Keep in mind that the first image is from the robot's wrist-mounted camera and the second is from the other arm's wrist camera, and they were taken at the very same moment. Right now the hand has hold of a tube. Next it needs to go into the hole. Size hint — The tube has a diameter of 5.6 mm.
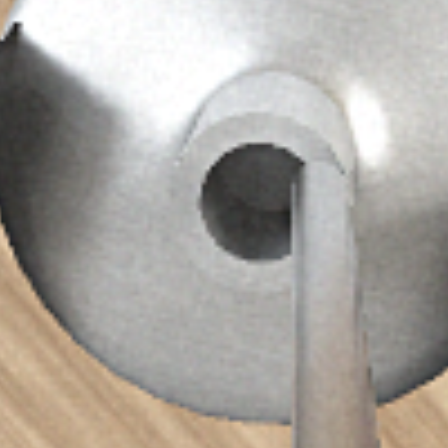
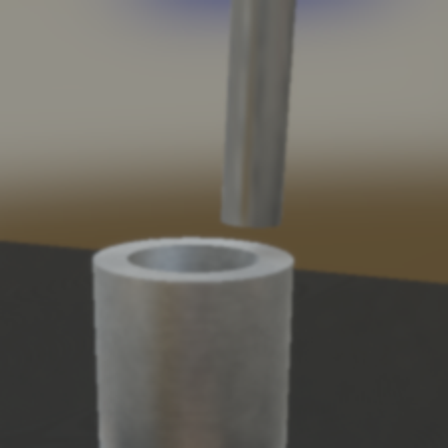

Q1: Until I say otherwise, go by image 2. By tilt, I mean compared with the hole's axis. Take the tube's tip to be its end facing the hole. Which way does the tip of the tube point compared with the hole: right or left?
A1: Left
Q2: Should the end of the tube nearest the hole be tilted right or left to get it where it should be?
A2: right
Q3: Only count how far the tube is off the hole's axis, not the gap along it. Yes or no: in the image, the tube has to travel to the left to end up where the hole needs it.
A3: Yes
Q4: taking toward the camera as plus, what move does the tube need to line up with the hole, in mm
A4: +3.5 mm
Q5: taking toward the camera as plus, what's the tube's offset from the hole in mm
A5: -3.5 mm
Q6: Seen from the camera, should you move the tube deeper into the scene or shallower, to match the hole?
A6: Shallower
